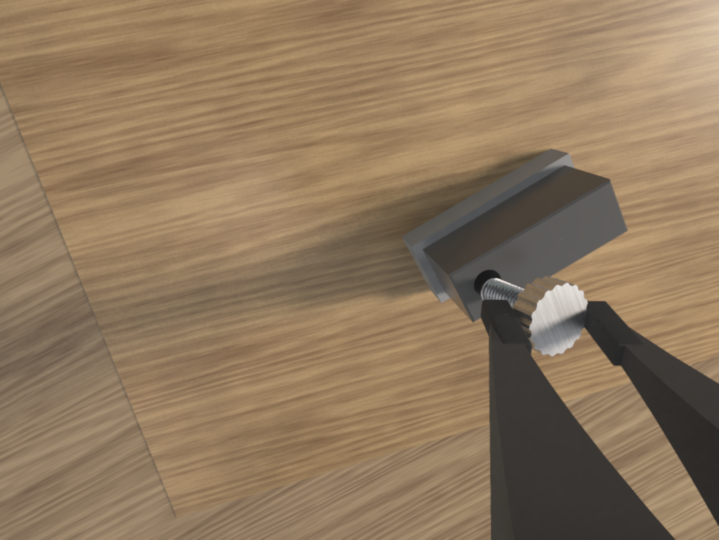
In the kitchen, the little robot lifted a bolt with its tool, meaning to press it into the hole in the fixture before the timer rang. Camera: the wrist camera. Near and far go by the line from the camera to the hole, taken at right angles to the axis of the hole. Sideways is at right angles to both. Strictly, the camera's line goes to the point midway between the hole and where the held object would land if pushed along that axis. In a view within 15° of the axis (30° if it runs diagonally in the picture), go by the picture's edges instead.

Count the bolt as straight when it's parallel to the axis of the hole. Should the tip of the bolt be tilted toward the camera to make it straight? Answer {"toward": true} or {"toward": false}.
{"toward": false}

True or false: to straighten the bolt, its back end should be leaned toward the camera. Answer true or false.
true

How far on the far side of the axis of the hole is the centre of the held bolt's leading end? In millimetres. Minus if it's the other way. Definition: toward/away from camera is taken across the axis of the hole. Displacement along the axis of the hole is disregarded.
1.0

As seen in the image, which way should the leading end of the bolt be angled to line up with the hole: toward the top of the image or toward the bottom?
top

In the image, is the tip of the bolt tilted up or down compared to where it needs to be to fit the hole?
down

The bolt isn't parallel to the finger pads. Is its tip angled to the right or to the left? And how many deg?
25.3° left

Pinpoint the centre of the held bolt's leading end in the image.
(491, 290)

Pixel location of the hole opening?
(487, 283)

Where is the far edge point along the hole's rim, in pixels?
(497, 291)

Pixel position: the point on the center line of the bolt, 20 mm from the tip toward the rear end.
(528, 306)

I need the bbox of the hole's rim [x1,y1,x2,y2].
[473, 269, 501, 297]

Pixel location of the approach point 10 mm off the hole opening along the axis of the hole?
(499, 293)

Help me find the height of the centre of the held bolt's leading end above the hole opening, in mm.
3.5

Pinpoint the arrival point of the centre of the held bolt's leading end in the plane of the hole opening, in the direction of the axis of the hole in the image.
(487, 287)

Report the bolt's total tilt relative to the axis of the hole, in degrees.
14.7
